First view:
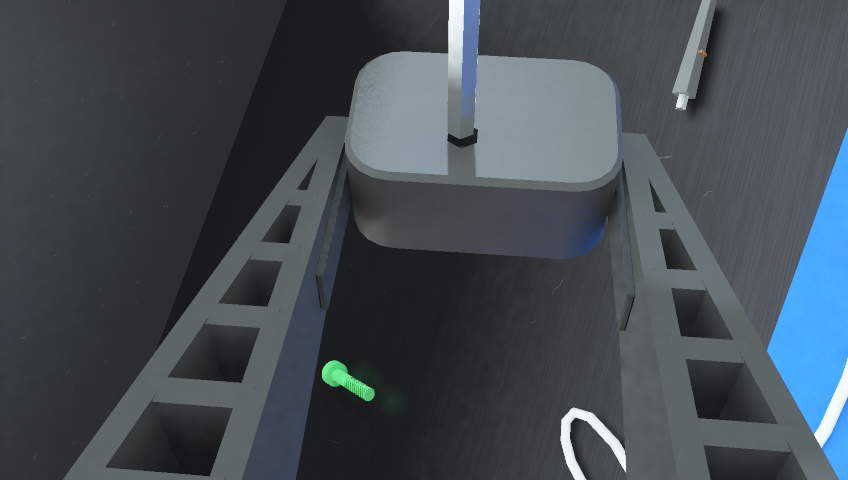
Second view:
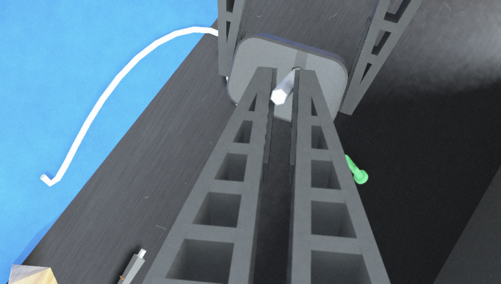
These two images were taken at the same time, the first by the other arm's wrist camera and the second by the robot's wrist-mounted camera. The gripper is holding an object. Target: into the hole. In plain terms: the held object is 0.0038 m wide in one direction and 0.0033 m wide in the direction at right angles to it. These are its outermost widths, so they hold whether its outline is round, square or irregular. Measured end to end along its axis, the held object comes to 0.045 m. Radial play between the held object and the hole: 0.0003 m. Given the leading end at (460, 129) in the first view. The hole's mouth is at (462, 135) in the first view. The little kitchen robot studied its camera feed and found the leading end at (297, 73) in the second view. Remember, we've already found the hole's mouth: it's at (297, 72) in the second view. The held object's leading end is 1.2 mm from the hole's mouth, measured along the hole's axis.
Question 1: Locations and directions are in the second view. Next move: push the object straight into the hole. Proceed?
Yes. It's lined up and straight, so slide it straight in.
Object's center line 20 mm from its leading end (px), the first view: (464, 7)
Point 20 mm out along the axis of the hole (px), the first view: (466, 15)
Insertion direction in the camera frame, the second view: [0.18, -0.25, 0.95]
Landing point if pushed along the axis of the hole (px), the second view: (298, 73)
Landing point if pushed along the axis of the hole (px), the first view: (460, 135)
